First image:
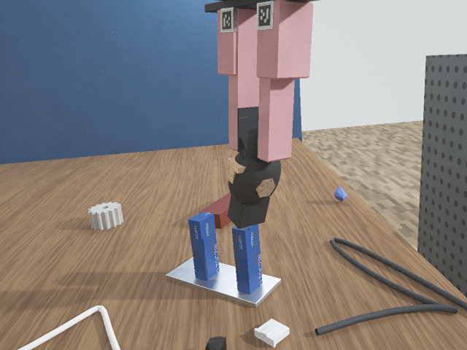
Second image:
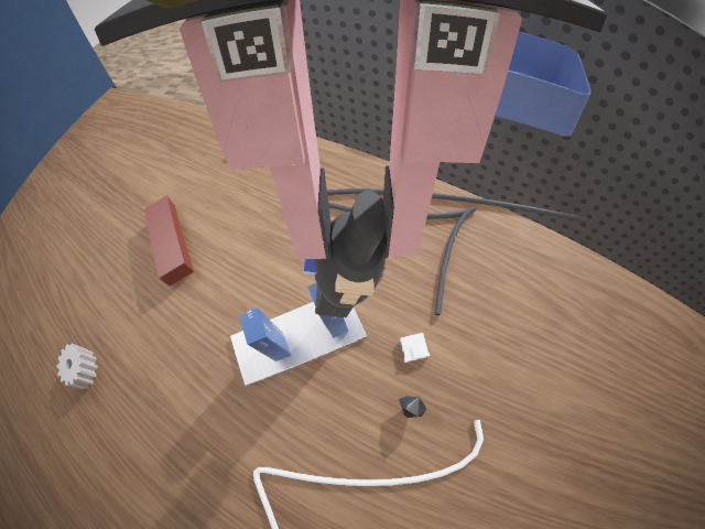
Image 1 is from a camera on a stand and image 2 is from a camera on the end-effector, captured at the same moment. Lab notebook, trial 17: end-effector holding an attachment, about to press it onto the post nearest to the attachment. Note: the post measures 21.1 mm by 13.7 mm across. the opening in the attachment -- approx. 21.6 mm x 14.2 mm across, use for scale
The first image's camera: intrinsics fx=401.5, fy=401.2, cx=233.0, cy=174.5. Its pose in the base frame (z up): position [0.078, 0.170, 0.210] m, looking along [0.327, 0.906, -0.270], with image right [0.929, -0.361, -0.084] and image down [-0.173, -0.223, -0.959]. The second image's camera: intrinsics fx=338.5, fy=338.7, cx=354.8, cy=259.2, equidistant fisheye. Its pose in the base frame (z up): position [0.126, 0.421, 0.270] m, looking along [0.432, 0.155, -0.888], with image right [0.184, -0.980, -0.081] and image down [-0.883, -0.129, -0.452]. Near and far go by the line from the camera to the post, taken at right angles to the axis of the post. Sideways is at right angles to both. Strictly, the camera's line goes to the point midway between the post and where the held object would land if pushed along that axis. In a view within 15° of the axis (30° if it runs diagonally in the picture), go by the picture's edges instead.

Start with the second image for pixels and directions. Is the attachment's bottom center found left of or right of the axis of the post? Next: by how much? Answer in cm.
Right, 0.53 cm
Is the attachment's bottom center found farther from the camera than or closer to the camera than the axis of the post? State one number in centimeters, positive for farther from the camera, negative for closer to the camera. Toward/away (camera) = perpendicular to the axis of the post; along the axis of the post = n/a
-0.56
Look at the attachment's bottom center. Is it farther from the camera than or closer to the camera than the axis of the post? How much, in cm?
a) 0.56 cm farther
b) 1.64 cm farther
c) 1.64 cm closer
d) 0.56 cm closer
d
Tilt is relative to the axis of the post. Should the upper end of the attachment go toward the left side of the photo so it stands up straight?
Yes
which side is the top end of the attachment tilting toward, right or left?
right
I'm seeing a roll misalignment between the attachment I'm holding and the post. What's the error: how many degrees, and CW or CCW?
24° CW
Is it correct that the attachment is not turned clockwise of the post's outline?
No
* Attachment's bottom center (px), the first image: [246, 219]
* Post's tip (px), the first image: [245, 225]
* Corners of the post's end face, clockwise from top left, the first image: [231, 228], [245, 219], [258, 221], [245, 230]
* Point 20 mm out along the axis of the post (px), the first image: [243, 203]
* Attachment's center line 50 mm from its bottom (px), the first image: [256, 167]
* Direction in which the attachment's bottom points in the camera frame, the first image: [-0.14, 0.86, 0.50]
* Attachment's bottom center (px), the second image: [332, 295]
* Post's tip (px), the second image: [322, 296]
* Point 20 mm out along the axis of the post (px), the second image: [317, 283]
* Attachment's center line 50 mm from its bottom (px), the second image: [352, 253]
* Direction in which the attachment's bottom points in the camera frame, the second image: [-0.25, 0.49, 0.84]
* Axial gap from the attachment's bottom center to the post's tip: 0.84 cm
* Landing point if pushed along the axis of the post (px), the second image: [334, 300]
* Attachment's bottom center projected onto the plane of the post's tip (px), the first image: [246, 228]
